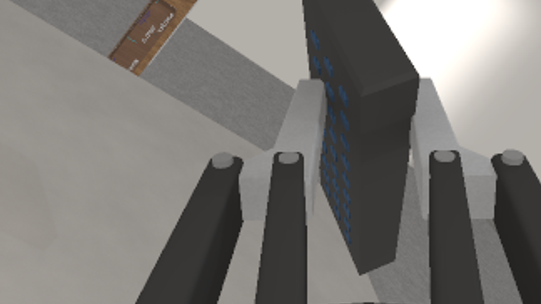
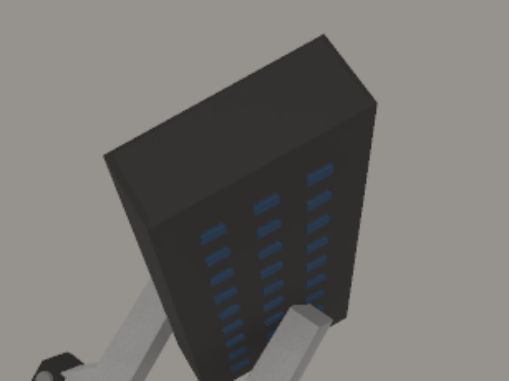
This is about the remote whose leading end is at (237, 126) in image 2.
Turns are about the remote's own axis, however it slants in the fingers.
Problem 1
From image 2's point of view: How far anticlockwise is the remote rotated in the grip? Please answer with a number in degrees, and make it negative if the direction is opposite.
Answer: -23
